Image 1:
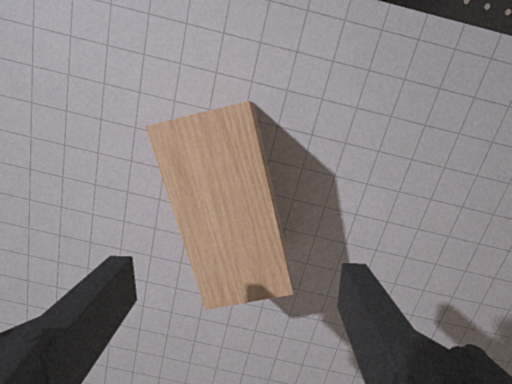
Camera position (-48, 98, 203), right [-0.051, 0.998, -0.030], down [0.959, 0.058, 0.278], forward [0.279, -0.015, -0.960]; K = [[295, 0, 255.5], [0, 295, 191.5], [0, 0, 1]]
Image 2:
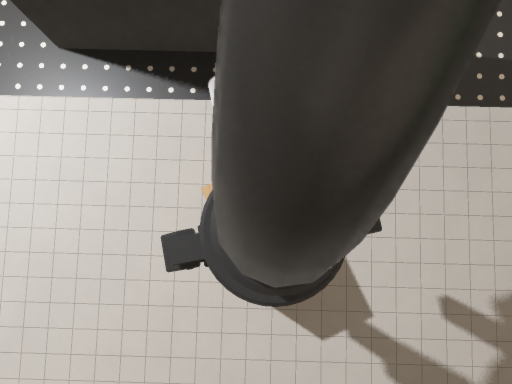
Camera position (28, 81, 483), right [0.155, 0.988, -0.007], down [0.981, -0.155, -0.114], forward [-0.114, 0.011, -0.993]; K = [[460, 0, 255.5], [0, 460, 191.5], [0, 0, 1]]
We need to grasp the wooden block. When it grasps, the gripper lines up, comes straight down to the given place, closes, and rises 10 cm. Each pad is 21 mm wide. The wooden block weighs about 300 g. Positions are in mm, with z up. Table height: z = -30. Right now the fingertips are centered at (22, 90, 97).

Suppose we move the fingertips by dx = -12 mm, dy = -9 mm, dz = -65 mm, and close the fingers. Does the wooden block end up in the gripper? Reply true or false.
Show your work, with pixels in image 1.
Open fingertips: (164, 202) and (301, 205)
Their height above the table: 62 mm
Way in: clear.
The fingers overlap it by 9 mm from their tips.
Width at the pads: 63 mm
Once gripped, the pads press on it about 10° from head-on.
Weight: about 300 g
Center of mass: (231, 198), 5 mm horizontally from the middle of where it's gripped
The pads can hold that.
Answer: true
